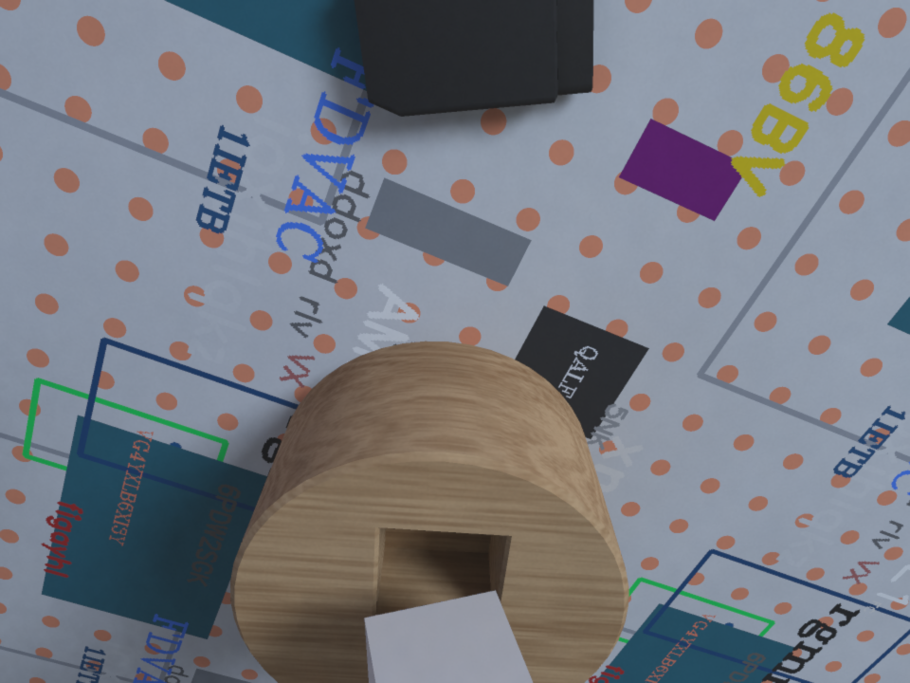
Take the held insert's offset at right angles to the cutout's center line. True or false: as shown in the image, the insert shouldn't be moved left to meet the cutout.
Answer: True
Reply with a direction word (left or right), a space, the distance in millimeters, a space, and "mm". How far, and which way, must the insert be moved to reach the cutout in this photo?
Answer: right 1.1 mm
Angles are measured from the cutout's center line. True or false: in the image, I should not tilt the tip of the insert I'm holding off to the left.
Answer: True
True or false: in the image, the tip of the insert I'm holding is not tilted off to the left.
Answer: False
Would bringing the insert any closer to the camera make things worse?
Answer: No
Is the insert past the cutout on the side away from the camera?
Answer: Yes
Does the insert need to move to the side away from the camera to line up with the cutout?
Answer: No
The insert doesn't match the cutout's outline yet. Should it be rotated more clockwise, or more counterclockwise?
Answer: It should be rotated more clockwise.
